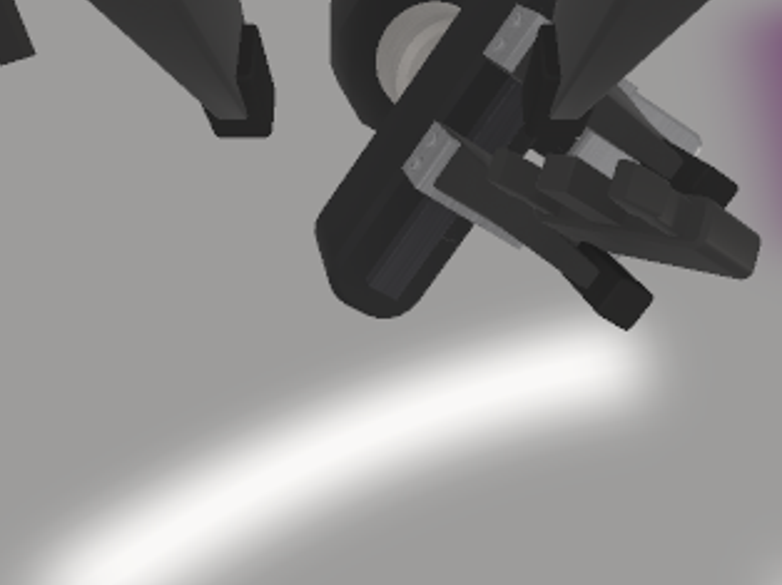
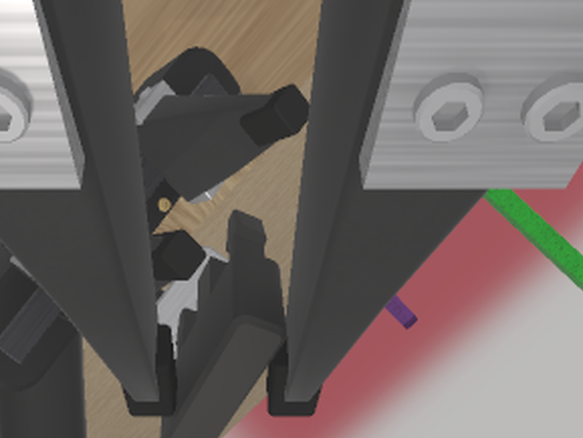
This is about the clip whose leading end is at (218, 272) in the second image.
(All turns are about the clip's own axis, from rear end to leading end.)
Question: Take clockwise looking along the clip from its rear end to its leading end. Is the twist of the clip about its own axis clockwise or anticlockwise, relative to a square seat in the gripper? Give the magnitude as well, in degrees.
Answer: clockwise, 24°

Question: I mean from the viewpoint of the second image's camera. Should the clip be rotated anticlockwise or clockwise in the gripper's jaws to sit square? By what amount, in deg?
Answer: anticlockwise, 24°
